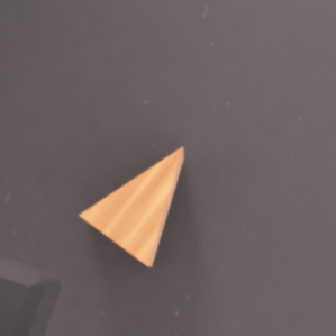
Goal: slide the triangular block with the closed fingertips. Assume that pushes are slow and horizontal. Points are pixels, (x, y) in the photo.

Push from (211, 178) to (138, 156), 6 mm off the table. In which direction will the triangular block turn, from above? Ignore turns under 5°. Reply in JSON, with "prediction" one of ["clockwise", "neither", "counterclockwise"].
{"prediction": "counterclockwise"}
